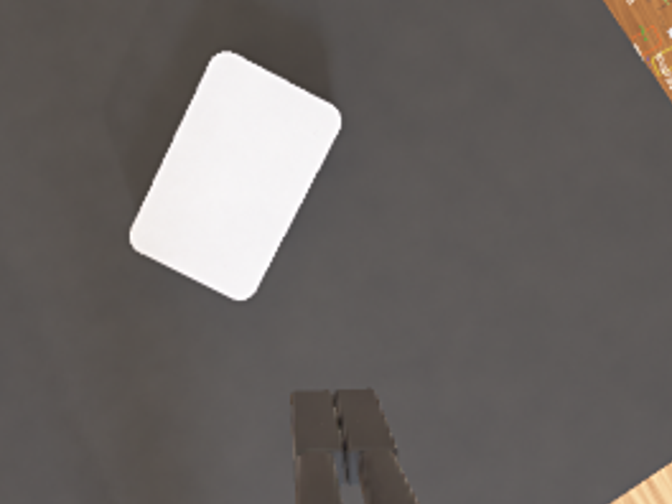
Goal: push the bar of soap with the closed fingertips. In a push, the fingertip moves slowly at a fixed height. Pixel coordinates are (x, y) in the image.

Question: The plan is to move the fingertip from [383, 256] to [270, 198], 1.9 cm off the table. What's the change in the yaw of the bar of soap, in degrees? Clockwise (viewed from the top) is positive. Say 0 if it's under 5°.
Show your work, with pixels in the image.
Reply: In the image, it goes mostly left.
The center of mass is at [235, 178].
The push's line passes through the center of mass.
Pushing left, through the center of mass, slides it with almost no turn.
Answer: 0
